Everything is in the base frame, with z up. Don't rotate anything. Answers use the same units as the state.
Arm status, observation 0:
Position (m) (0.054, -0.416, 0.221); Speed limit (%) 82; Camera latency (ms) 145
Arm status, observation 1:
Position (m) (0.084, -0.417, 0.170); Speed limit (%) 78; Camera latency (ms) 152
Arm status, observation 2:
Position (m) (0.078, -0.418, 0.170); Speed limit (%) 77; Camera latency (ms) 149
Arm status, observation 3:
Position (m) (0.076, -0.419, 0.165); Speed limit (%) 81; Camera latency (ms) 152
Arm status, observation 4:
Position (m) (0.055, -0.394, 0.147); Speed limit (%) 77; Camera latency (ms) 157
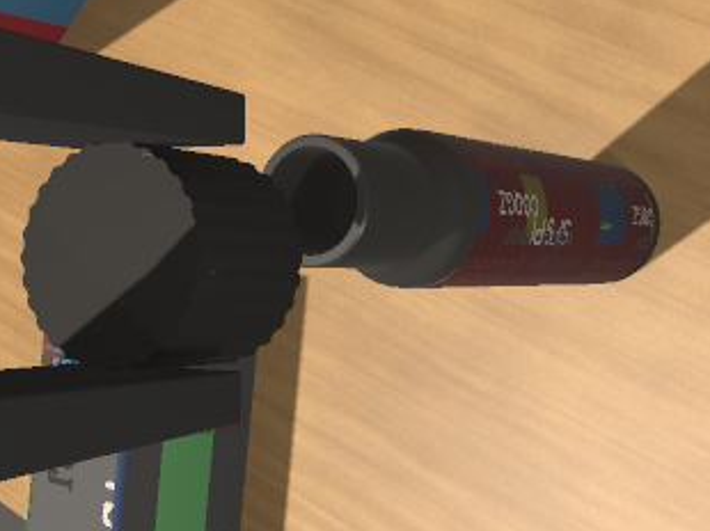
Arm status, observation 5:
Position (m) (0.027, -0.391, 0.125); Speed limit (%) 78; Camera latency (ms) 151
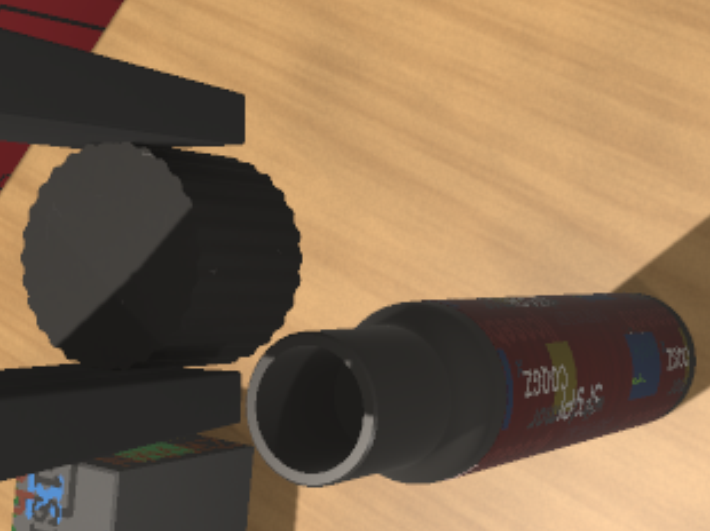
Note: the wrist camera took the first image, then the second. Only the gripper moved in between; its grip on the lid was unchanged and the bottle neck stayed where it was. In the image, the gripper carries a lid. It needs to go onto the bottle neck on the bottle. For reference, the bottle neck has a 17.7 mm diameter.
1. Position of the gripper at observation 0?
(0.054, -0.416, 0.221)
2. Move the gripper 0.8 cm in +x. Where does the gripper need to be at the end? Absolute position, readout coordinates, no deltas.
(0.035, -0.391, 0.125)
